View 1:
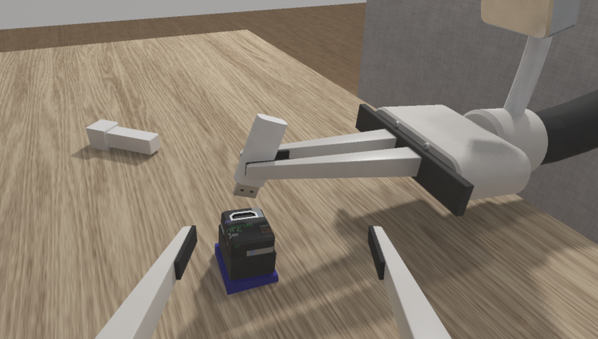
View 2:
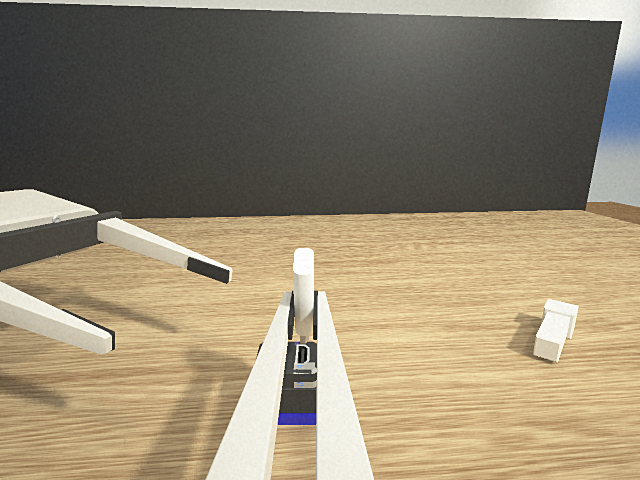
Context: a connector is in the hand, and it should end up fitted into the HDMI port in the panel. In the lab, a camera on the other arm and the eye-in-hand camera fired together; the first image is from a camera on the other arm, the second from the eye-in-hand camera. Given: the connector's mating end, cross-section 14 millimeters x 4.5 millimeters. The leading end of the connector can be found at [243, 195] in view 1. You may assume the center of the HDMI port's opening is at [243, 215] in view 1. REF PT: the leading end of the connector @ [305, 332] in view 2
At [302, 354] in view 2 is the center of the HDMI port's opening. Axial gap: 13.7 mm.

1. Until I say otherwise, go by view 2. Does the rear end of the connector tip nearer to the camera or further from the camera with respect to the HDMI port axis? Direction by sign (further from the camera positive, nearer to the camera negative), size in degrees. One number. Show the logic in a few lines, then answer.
If it were straight, the connector would be seen about 55° from end-on
It's seen about 38° from end-on
Its rear end leans 55 - 38 = 17° nearer to the camera, so its tip points further from the camera
Final answer: -17
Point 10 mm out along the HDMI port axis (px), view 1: [244, 201]
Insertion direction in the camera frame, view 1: [-0.11, 0.87, 0.49]
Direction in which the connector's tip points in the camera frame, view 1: [-0.37, 0.86, 0.35]
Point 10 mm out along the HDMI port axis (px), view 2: [302, 338]
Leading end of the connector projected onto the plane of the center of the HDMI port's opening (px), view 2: [305, 354]
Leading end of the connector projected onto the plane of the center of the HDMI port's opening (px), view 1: [242, 213]
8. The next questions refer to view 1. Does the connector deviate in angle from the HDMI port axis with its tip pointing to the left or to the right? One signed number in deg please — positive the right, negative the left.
-16
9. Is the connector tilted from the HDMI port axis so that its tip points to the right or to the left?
Left
